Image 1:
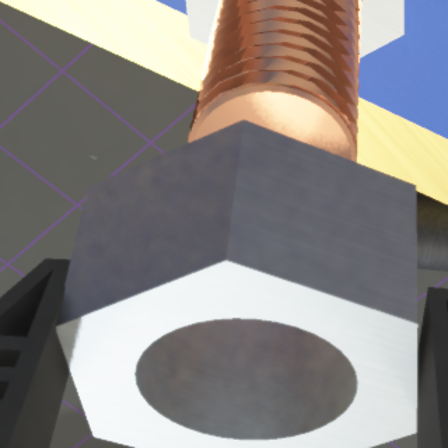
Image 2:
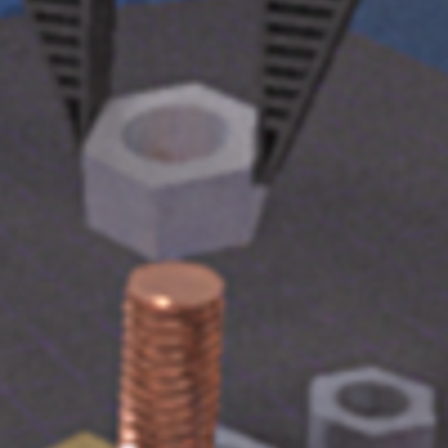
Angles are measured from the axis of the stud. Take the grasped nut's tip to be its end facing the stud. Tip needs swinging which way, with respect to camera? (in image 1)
Away from the camera.

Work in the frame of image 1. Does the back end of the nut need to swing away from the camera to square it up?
No

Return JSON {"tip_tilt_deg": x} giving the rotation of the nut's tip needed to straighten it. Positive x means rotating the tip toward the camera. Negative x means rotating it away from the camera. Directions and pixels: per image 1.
{"tip_tilt_deg": -14}
